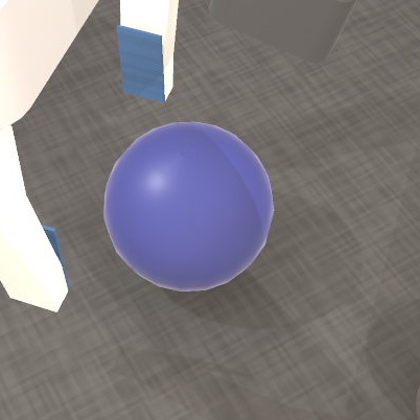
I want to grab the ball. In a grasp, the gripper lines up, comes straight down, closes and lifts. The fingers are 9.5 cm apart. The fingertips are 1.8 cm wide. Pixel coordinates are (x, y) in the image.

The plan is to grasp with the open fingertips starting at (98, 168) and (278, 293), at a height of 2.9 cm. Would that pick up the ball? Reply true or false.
true
